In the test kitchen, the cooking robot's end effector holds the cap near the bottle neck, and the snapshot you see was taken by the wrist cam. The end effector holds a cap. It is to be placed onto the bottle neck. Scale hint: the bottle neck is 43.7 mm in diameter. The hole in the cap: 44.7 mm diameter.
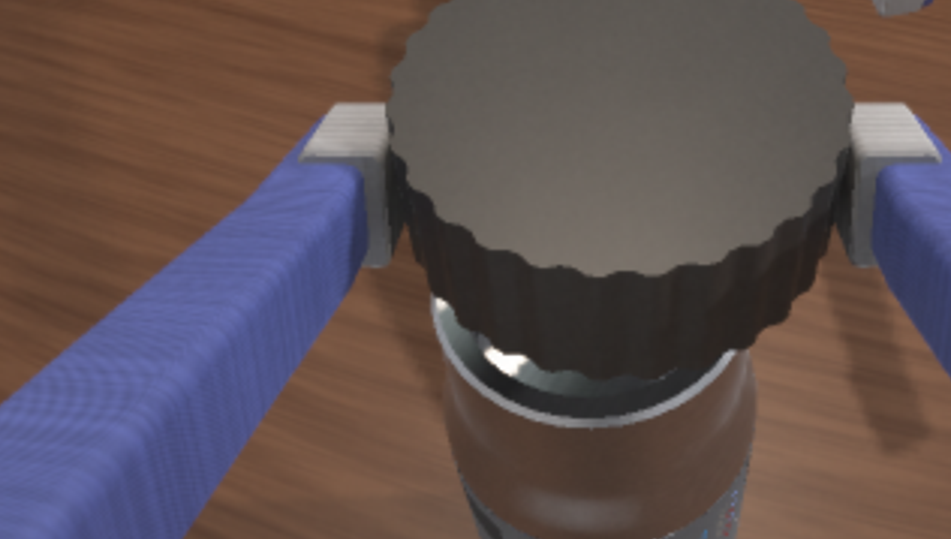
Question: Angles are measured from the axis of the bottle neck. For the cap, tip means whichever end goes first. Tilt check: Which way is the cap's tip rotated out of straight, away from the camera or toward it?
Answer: The tip is rotated 2° toward the camera.
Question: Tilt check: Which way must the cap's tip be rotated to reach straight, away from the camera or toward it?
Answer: The tip must be rotated 2° away from the camera.
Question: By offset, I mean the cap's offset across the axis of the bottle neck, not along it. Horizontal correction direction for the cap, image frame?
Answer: left
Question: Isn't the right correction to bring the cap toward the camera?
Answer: No
